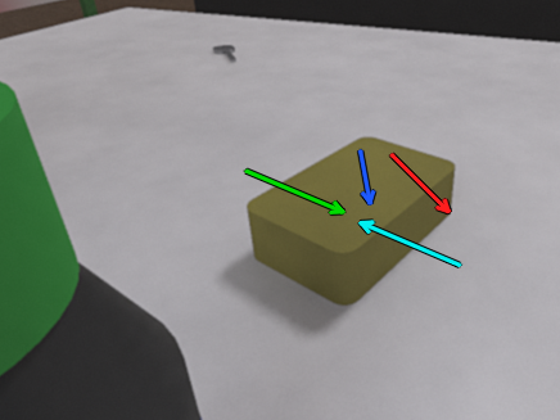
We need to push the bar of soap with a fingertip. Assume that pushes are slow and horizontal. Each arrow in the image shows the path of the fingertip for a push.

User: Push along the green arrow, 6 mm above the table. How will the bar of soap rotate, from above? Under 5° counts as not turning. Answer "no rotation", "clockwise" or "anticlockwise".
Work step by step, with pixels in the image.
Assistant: The push goes from (246, 171) to (342, 211).
In the image, it goes mostly right.
The center of mass is at (358, 207). Projected to the push's height, it's at (358, 220).
The push's line passes through the center of mass.
Pushing right, through the center of mass, slides it with almost no turn.
Answer: no rotation
